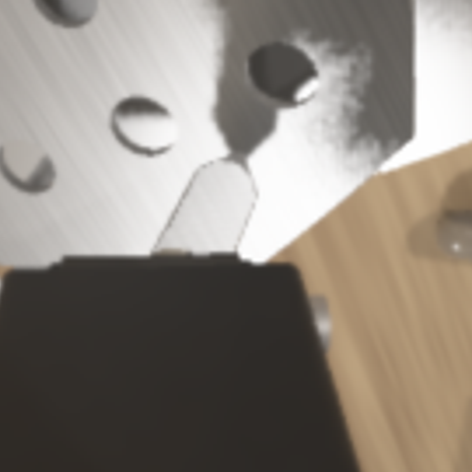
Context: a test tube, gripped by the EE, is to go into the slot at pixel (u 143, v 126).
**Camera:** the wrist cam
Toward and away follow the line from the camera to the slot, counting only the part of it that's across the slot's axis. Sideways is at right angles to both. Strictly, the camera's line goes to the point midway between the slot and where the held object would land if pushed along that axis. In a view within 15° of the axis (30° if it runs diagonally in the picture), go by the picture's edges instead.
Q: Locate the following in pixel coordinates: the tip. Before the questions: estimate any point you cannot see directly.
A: [238, 158]
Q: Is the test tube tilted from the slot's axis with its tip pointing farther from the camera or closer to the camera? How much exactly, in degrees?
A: 2° farther
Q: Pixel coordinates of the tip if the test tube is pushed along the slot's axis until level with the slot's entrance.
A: [238, 158]
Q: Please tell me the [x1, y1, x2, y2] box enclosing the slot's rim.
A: [109, 96, 176, 156]
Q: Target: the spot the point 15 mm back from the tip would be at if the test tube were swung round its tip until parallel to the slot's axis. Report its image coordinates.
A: [214, 217]
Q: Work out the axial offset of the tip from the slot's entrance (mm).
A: 0.2
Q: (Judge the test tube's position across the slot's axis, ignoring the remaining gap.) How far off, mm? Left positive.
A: -15.0 mm
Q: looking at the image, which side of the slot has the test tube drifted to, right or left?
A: right
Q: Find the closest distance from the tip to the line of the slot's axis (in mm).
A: 15.3
